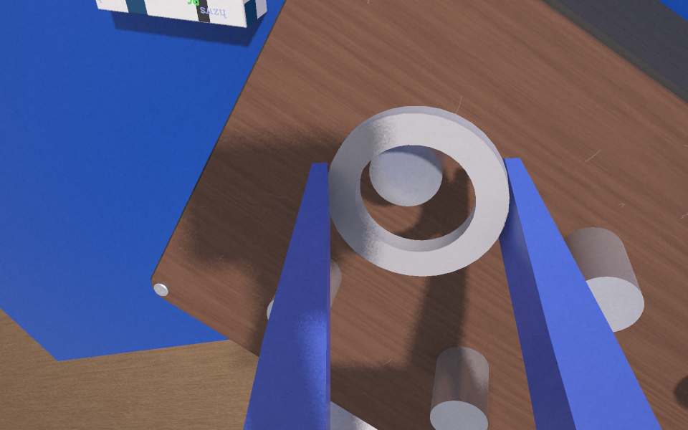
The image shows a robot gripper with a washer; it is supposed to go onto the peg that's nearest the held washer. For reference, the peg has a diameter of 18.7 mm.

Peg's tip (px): (405, 174)
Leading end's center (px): (416, 190)
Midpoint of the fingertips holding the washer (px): (412, 177)
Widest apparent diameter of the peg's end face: 73 px
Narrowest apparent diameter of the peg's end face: 65 px
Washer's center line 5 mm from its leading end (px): (414, 200)
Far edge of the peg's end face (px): (396, 204)
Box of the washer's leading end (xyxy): [332, 105, 508, 263]
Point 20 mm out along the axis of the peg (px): (392, 212)
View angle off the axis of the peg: 26°
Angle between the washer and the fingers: 29°
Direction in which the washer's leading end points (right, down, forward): [0.23, -0.48, 0.85]
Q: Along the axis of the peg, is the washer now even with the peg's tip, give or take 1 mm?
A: No
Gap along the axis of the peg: 8.3 mm
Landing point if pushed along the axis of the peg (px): (420, 175)
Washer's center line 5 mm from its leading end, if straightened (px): (414, 200)
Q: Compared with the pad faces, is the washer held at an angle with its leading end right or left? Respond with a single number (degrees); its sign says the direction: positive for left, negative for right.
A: -13
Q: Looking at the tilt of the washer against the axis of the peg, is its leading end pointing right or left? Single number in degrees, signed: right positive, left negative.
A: 0
